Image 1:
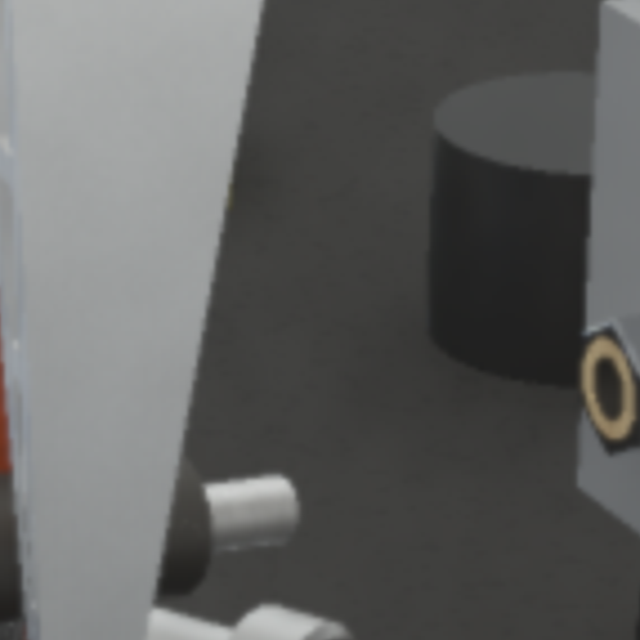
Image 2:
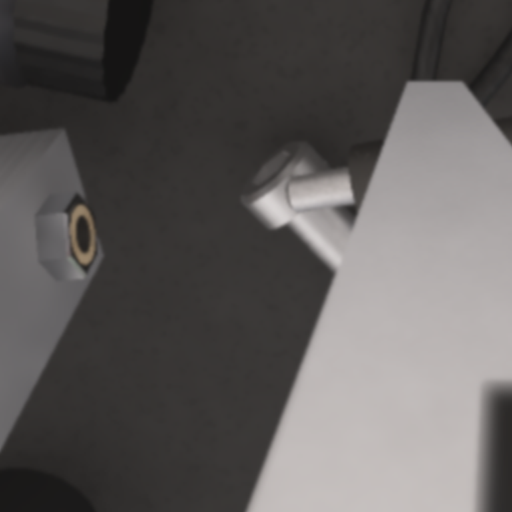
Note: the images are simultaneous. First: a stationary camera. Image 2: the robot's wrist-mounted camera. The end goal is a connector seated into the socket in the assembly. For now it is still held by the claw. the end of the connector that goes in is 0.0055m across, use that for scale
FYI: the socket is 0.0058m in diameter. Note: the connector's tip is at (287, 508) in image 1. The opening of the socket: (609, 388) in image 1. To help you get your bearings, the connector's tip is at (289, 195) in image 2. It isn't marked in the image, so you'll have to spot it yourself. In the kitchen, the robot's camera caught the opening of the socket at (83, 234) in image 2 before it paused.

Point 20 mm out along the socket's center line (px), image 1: (400, 426)
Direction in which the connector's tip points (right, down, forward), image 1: [0.76, -0.01, 0.64]
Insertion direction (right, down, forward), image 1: [0.84, -0.09, 0.53]
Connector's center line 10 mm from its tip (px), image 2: (353, 184)
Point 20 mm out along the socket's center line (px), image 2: (217, 219)
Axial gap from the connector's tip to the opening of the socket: 30.0 mm
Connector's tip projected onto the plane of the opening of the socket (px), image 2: (94, 217)
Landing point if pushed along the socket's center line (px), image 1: (604, 448)
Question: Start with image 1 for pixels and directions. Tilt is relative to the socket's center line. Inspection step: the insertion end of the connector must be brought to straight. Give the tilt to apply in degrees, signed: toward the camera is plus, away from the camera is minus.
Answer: 9°
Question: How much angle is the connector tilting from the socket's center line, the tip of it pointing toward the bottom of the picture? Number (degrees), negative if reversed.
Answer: 3
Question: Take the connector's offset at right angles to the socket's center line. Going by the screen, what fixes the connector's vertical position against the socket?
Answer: Bring it higher
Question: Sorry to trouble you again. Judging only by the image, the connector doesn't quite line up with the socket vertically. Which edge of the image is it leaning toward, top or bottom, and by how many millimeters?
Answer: Bottom, 4.9 mm
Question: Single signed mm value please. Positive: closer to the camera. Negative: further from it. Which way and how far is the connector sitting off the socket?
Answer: -2.7
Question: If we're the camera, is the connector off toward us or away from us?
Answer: away from us
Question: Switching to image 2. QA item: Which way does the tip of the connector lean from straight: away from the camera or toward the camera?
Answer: The tip leans 8° away from the camera.
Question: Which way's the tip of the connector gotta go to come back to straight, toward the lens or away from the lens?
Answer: Toward
